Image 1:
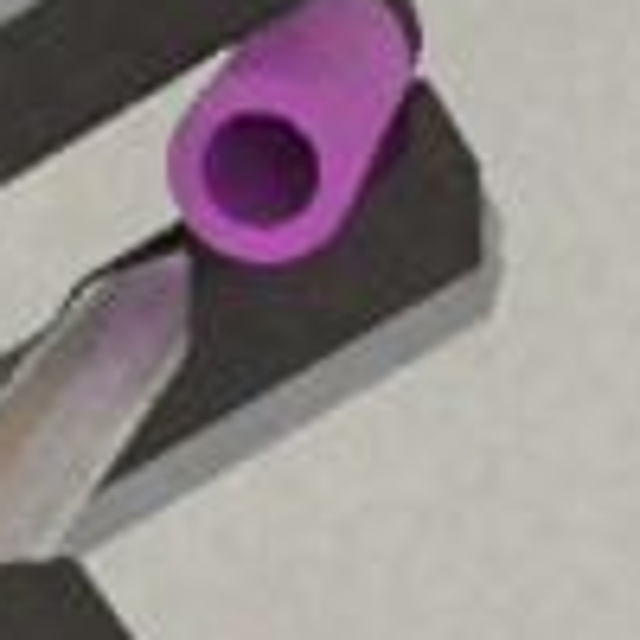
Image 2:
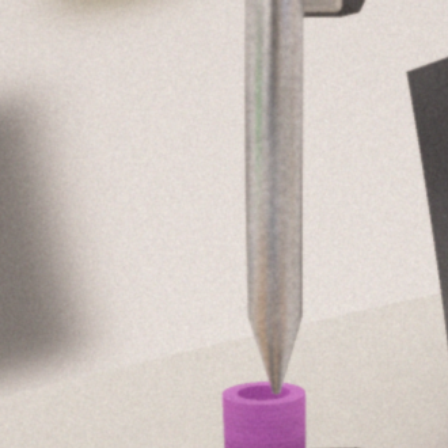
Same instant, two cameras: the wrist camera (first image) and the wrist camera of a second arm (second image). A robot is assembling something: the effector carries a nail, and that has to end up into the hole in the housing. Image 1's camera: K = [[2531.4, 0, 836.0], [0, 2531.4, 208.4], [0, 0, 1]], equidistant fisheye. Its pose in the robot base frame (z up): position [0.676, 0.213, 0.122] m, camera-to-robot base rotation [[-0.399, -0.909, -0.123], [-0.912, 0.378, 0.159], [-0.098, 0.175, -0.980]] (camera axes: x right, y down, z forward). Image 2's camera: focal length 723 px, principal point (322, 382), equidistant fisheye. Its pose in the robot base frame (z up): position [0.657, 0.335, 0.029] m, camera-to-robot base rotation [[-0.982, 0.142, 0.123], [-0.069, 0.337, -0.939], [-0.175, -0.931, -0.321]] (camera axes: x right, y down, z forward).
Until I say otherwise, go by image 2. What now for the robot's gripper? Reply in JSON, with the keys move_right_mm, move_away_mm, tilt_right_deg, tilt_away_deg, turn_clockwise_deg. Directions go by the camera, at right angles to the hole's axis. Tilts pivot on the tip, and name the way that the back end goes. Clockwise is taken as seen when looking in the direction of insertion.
{"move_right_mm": -1.4, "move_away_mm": 5.7, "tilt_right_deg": 0, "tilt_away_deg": 6, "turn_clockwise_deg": 0}
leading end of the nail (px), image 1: (181, 261)
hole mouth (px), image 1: (259, 170)
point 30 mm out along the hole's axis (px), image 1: (127, 386)
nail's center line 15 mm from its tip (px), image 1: (88, 384)
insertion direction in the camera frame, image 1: [-0.04, -0.30, 0.95]
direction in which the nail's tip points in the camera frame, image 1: [0.05, -0.35, 0.94]
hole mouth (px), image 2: (263, 392)
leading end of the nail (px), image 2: (276, 392)
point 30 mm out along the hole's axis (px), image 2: (259, 126)
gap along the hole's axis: 1.6 mm
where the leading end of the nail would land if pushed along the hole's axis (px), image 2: (276, 406)
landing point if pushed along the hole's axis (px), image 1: (188, 251)

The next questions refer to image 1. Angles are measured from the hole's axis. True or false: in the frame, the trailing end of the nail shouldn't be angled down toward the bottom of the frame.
True

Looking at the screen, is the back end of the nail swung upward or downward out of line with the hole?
downward

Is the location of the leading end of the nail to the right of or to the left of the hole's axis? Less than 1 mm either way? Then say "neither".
left

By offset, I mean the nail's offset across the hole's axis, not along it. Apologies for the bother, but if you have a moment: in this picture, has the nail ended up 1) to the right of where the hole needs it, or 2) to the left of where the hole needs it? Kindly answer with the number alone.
2
